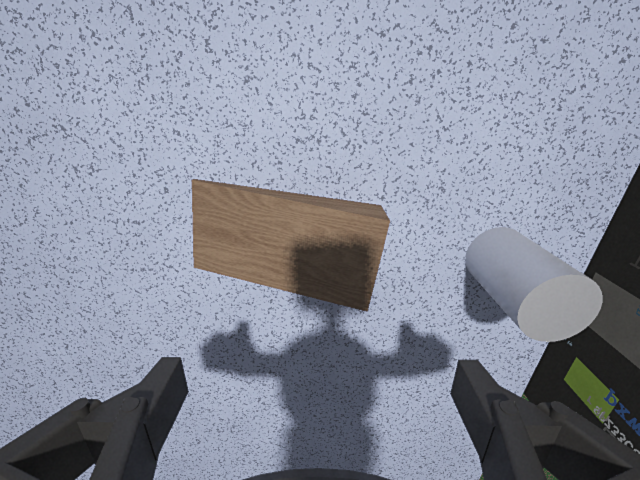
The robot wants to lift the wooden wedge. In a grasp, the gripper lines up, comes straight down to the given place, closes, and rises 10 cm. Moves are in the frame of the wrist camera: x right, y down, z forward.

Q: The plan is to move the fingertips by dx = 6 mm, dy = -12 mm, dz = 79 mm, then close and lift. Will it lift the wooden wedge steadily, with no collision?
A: No

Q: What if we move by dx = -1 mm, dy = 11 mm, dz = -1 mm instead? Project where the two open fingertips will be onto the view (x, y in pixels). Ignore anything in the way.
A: (179, 406) and (451, 408)

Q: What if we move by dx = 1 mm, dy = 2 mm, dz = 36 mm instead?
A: (219, 346) and (424, 348)

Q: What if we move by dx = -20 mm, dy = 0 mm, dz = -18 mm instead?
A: (94, 400) and (413, 402)
